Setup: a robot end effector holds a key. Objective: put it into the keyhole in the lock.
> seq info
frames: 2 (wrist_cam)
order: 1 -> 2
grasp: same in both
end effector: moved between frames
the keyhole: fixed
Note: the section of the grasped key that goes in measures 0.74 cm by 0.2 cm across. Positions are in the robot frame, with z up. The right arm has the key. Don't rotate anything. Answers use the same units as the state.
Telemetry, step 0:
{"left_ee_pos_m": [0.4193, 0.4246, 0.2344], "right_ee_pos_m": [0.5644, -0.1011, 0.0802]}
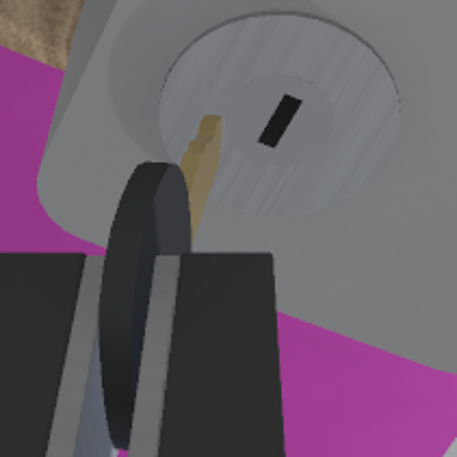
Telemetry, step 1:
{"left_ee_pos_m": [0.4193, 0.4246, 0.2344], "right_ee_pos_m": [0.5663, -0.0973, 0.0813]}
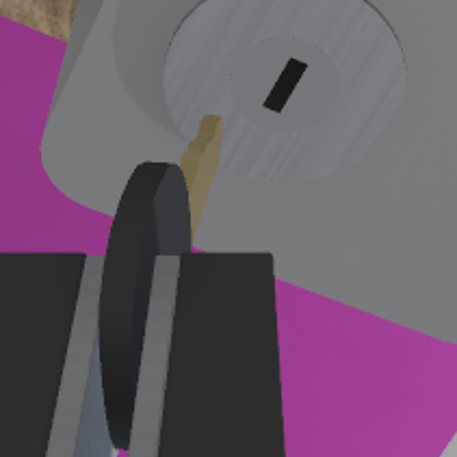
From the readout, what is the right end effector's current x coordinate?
0.5663 m
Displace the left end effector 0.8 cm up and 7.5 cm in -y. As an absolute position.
[0.4193, 0.3496, 0.2424]
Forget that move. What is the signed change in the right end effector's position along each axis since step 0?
[0.0019, 0.0038, 0.0011]
